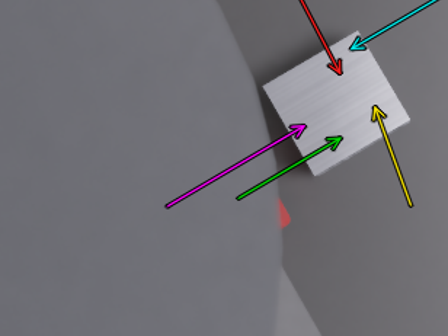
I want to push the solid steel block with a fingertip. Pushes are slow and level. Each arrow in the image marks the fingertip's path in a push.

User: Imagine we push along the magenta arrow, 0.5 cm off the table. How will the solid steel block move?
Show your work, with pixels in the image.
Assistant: The push goes from (167, 206) to (304, 126).
In the image, it goes mostly right.
The center of mass is at (337, 104).
The push's line passes through the center of mass.
Pushing right, through the center of mass, slides it with almost no turn.
Answer: It slides along with almost no turn.
